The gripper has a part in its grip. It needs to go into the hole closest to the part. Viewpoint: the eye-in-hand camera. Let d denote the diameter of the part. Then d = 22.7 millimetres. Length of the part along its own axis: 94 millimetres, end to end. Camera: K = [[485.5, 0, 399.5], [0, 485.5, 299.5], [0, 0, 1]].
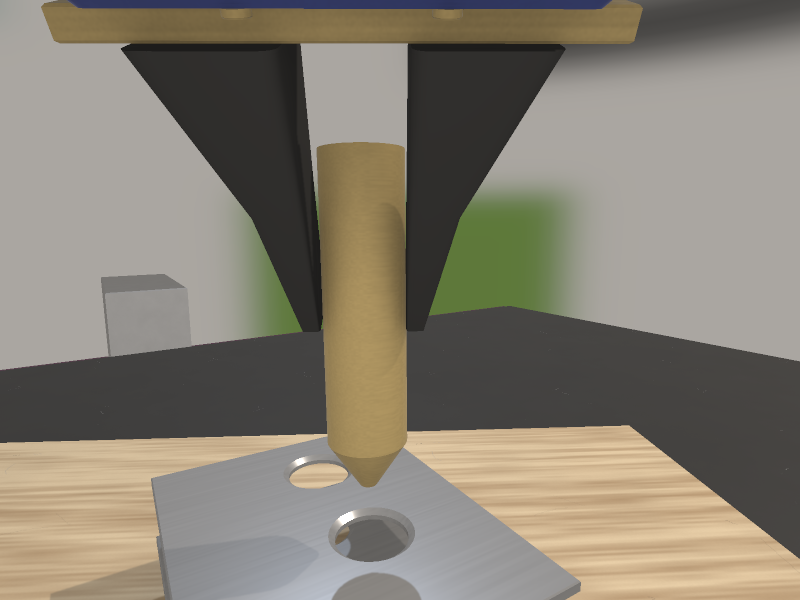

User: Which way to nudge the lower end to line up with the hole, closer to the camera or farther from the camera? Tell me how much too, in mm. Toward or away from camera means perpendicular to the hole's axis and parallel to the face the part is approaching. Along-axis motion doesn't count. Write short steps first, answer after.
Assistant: Lower end at (368, 482), hole at (371, 532)
Gap along the axis ≈ 20.6 mm
Pushed straight in, it lands at (369, 546)
Its miss has a component of 14.6 px closer to the camera
Scale that way ≈ 2.1 px/mm
Offset = 14.6 / 2.1 = 7.0 mm
=> farther, 7.0 mm
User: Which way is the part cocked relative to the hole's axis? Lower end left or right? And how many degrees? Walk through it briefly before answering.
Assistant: Lower end at (368, 482)
50 mm back along its center line: (364, 314)
If it were straight, that would be at (366, 313)
The difference has a component of 1.4 px left
At about 3.66 px/mm, that's 1.4 / 3.66 = 0.4 mm
Its top leans asin(0.4 / 50) = 0° that way
=> 0°
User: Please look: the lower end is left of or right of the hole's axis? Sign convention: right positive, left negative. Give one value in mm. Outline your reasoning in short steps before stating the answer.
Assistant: Lower end at (368, 482), hole at (371, 532)
Gap along the axis ≈ 20.6 mm
Pushed straight in, it lands at (369, 546)
Its miss has a component of 2.5 px left
Scale that way ≈ 3.29 px/mm
Offset = 2.5 / 3.29 = 0.8 mm
=> -0.8
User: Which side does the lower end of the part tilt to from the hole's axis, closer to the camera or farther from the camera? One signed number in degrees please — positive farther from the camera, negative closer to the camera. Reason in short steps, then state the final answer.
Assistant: If it were straight, the part would be seen about 61° from end-on
It's seen about 60° from end-on
Its top leans 61 - 60 = 1° closer to the camera, so its lower end points farther from the camera
=> +1
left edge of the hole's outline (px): (334, 533)
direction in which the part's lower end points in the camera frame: [0.01, 0.99, 0.17]
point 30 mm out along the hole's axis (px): (370, 441)
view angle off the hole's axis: 56°
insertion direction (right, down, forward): [0.00, 0.99, 0.15]
